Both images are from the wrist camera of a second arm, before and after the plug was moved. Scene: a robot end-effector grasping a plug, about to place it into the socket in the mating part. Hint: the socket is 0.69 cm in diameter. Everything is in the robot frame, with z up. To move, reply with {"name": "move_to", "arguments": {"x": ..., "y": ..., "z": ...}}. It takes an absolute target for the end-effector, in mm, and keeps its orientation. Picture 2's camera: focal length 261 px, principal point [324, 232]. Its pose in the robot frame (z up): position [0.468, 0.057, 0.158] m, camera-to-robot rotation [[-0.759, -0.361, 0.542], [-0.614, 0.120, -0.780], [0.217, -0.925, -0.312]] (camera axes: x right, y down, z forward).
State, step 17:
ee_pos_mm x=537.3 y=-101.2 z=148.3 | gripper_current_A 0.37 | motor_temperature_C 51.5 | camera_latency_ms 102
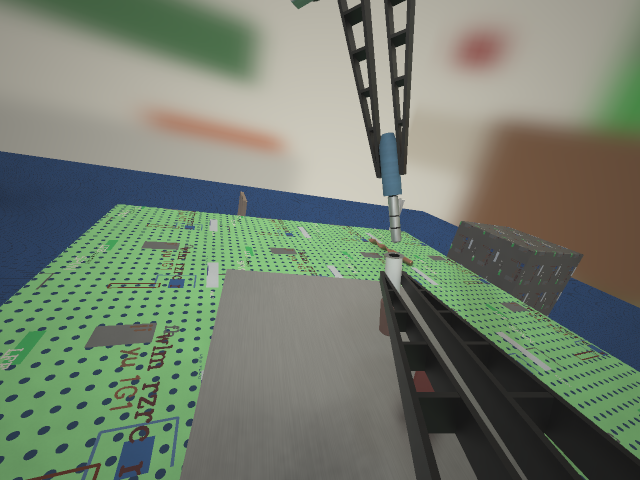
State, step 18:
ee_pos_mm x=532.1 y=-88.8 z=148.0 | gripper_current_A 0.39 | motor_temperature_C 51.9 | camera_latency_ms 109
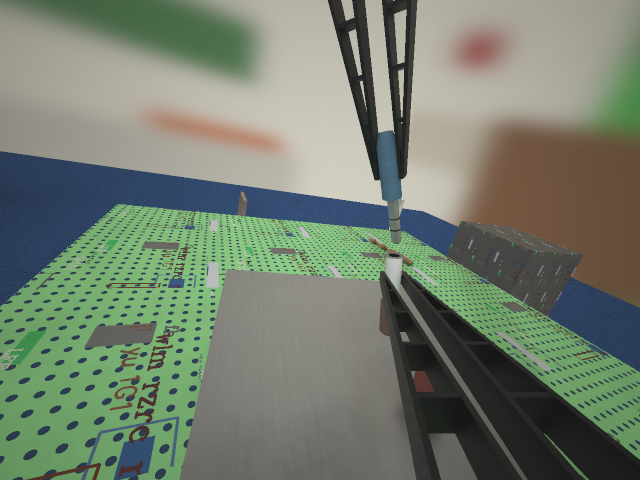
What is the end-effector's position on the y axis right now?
-88.8

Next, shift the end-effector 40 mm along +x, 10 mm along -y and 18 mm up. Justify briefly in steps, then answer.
Now at x=532.1 y=-88.8 z=148.0
Move by x=40.0 y=-10.0 z=18.0
x: 532.1 + 40.0 = 572.1
y: -88.8 - 10.0 = -98.8
z: 148.0 + 18.0 = 166.0
Answer: {"name": "move_to", "arguments": {"x": 572.1, "y": -98.8, "z": 166.0}}

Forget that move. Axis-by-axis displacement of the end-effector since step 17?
x=-5.2 y=12.4 z=-0.3
